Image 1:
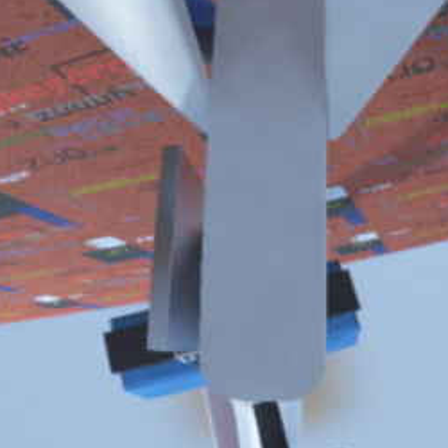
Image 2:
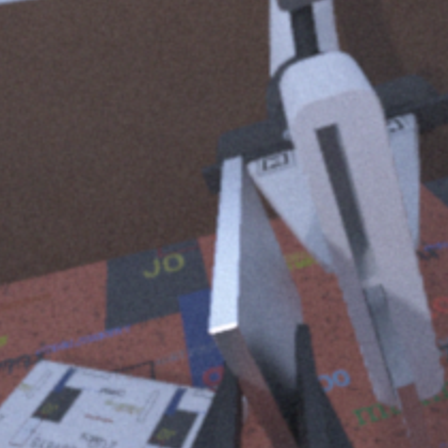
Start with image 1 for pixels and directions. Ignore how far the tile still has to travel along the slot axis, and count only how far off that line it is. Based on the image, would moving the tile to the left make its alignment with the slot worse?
Yes

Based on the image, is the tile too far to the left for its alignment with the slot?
Yes

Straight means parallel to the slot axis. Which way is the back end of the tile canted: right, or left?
It's canted left.

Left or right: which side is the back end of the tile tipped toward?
Left
